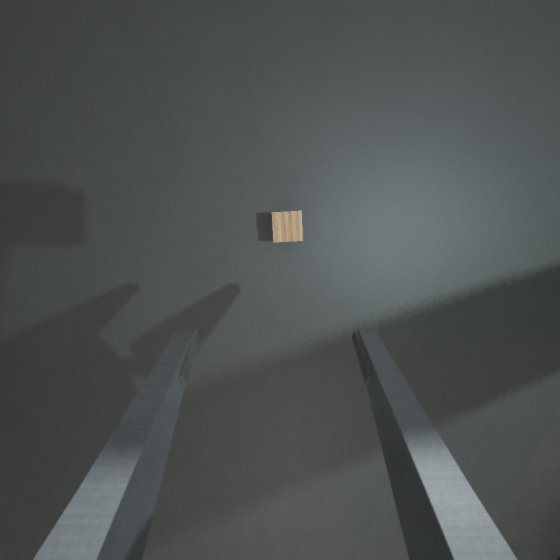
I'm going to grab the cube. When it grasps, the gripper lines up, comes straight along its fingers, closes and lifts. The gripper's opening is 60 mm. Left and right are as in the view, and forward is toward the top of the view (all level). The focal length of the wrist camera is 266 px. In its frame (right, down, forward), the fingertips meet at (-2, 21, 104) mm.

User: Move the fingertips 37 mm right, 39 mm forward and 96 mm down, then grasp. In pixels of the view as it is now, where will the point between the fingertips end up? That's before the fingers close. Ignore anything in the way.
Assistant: (327, 228)

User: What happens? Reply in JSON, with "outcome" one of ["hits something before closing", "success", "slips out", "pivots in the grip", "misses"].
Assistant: {"outcome": "hits something before closing"}
